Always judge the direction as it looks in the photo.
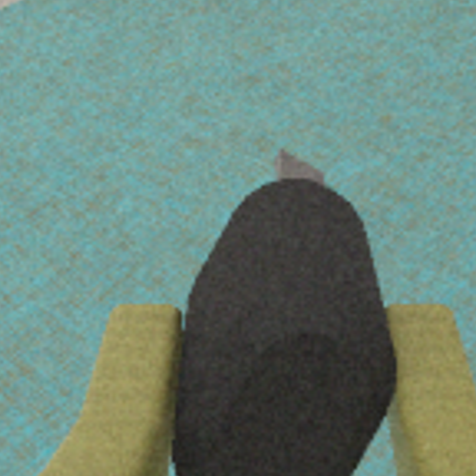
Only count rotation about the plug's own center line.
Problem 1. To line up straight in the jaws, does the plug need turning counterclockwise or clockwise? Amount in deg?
counterclockwise, 30°
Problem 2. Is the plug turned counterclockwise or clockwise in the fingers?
clockwise
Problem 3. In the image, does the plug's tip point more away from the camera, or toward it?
away
